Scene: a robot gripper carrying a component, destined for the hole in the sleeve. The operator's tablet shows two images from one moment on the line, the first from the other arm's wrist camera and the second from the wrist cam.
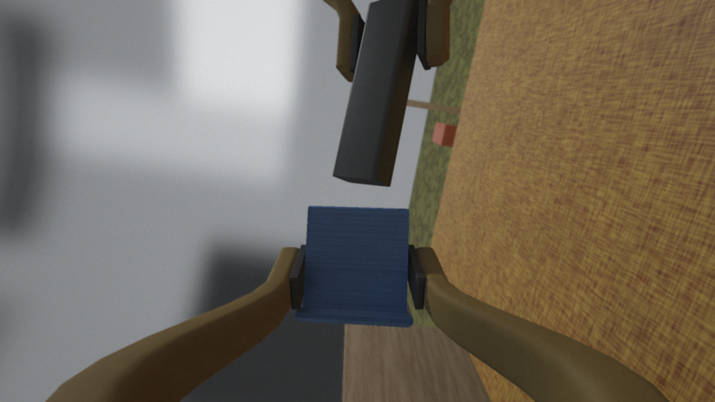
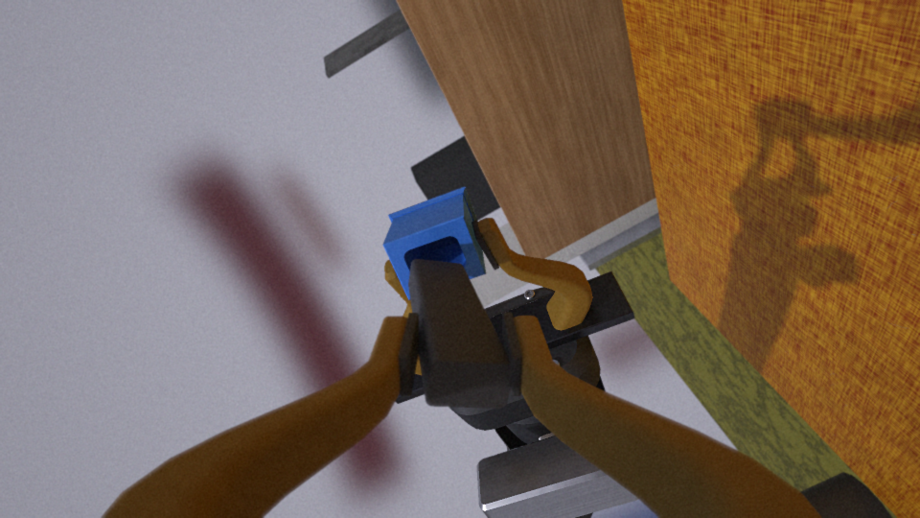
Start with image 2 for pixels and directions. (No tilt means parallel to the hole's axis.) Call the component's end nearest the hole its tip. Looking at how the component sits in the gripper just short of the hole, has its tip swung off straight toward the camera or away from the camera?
Its tip has swung 4° away from the camera.
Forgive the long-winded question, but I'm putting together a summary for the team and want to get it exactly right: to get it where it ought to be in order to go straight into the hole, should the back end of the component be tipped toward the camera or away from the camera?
Away
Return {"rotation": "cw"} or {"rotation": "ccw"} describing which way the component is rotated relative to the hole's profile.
{"rotation": "cw"}
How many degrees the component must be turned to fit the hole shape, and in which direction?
30° counterclockwise
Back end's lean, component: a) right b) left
a
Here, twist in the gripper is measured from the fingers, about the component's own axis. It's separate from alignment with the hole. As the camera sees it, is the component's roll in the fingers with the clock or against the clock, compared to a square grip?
with the clock
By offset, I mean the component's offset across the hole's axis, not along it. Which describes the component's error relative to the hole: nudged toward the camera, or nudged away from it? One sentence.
It's nudged away from the camera.
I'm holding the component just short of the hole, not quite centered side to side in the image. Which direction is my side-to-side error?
Rightward.
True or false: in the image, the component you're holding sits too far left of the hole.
False
